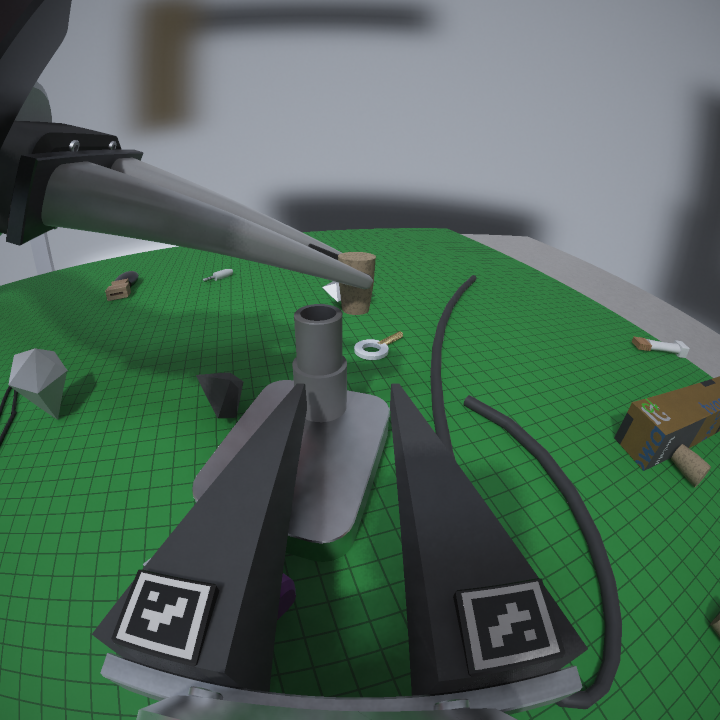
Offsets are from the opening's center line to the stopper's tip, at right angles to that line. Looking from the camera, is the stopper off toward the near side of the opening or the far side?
Far side

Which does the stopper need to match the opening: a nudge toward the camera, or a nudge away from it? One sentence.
It needs a nudge toward the camera.

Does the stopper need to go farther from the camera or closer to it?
Closer to the camera, by 2.4 mm.

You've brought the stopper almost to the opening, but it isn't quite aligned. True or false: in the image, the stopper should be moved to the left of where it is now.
True

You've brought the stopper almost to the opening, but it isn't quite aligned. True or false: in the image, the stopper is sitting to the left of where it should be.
False

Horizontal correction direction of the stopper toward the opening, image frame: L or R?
L
